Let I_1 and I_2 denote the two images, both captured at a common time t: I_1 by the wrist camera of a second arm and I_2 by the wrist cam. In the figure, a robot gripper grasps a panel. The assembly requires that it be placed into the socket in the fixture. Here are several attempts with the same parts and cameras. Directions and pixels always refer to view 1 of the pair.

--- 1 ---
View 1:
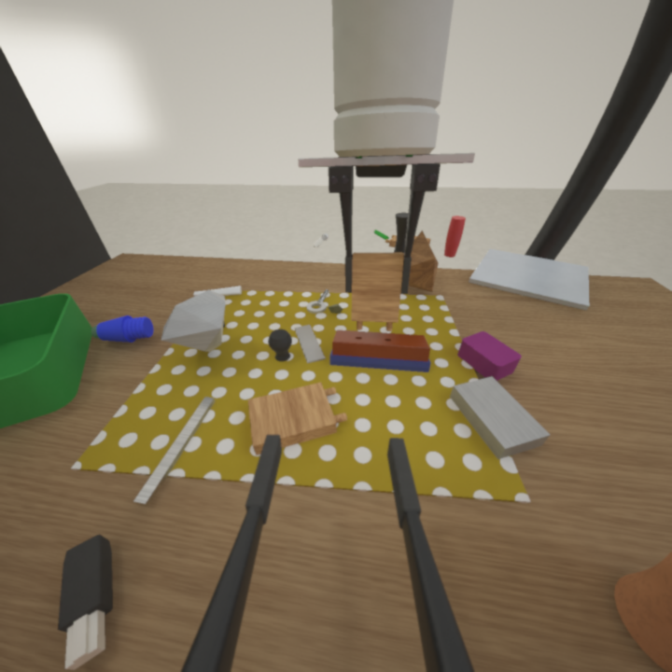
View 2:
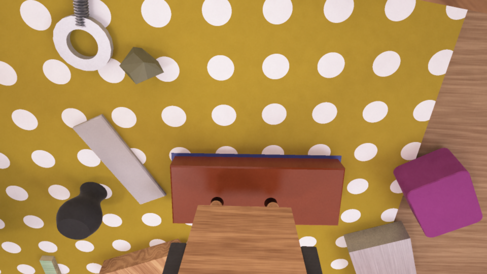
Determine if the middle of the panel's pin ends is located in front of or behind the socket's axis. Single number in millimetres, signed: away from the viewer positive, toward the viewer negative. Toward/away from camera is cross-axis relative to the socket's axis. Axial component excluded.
3
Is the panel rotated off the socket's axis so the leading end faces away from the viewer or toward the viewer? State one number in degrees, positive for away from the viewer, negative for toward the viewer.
0
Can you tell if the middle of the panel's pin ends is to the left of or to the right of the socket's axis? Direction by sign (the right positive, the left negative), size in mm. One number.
0
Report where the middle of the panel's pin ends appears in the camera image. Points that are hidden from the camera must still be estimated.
(374,329)
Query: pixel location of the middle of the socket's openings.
(373,338)
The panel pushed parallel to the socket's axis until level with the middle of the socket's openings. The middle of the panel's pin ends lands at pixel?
(373,337)

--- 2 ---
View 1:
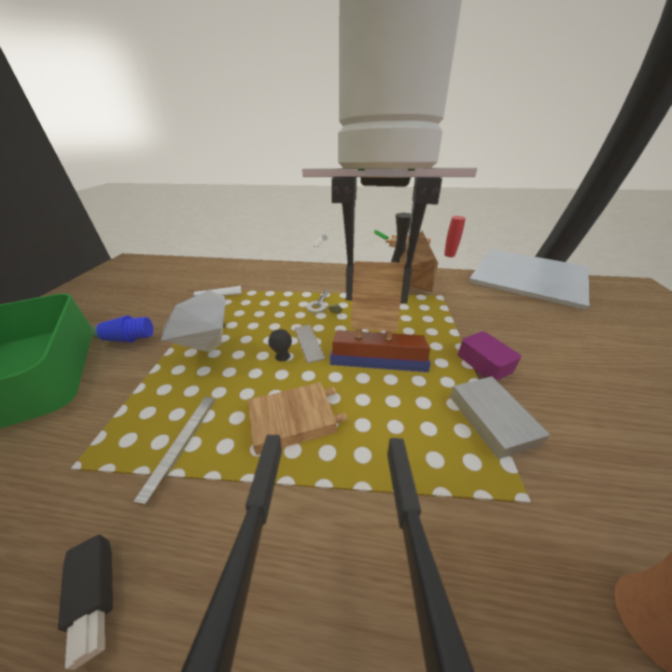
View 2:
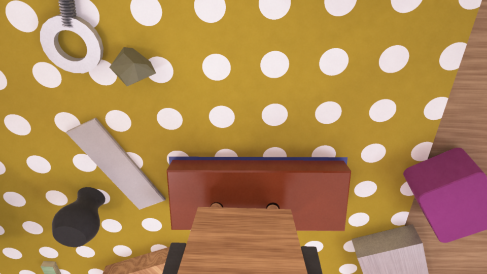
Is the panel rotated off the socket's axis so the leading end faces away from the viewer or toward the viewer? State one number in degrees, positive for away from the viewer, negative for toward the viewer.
-2
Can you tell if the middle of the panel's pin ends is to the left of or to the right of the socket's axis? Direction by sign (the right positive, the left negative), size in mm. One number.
0
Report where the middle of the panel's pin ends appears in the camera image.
(373,338)
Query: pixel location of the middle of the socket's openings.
(373,338)
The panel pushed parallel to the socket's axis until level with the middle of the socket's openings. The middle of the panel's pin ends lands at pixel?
(373,338)

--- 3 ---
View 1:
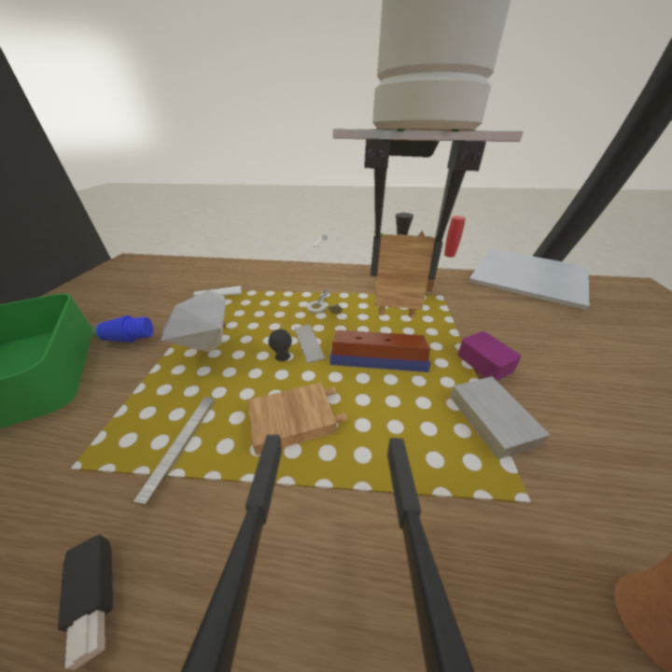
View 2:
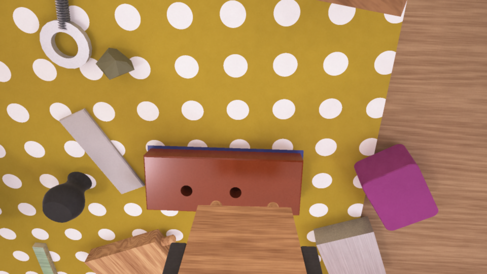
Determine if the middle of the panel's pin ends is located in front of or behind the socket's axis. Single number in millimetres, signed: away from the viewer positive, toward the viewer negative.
5
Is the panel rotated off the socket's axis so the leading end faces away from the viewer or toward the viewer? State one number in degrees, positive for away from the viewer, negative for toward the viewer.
3
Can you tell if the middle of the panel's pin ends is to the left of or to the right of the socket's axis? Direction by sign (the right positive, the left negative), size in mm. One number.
20
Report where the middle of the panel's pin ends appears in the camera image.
(396,316)
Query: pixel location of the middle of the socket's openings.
(373,338)
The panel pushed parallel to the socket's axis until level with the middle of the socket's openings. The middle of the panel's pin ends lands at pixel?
(394,338)

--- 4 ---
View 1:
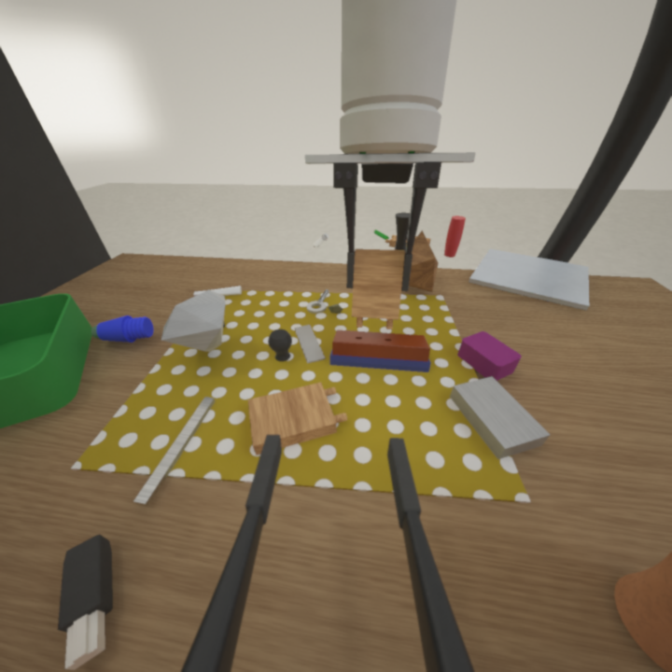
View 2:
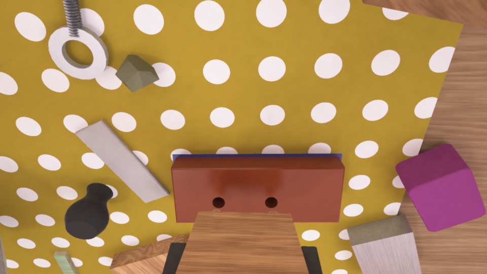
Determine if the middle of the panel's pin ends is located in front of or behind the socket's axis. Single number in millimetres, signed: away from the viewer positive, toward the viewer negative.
0
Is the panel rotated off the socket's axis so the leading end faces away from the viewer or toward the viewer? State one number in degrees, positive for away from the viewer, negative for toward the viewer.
-10
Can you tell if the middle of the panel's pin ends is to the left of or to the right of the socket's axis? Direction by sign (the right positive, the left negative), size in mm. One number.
0
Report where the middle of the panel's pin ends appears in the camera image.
(374,328)
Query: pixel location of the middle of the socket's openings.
(373,338)
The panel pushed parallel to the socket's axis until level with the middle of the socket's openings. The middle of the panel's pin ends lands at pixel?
(373,339)
